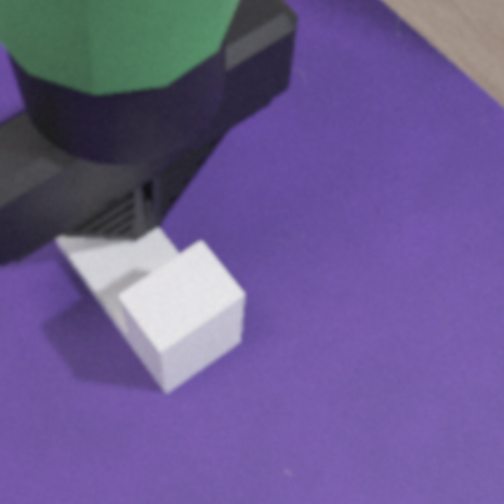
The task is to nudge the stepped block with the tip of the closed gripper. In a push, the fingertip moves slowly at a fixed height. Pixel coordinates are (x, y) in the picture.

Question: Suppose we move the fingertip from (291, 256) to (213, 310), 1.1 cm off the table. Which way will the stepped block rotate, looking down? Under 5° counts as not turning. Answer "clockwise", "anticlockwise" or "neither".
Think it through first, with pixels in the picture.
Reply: In the picture, it goes mostly left.
The center of mass is at (165, 302). Projected to the push's height, it's at (166, 310).
The push's line passes below the center of mass.
Pushing left, below the center of mass, turns it clockwise.
Answer: clockwise
